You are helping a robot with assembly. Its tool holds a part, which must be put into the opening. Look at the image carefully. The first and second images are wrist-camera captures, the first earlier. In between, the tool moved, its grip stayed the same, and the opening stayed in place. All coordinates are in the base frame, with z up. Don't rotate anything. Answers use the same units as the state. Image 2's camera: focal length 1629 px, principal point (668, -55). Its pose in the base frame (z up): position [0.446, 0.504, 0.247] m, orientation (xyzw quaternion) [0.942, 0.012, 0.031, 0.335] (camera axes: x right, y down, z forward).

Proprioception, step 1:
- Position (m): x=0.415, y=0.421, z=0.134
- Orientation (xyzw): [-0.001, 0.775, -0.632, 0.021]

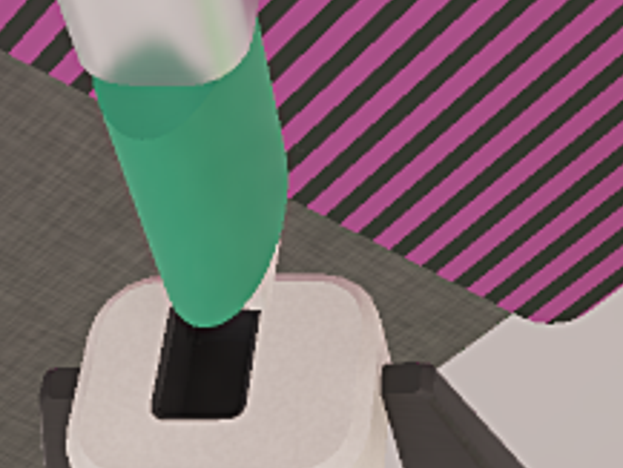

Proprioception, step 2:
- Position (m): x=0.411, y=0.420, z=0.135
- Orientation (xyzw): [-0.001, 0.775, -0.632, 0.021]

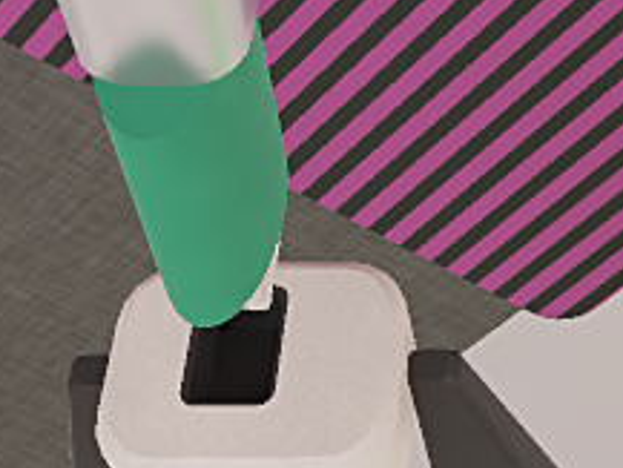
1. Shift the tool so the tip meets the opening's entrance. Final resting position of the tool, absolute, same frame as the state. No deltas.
x=0.407, y=0.398, z=0.130
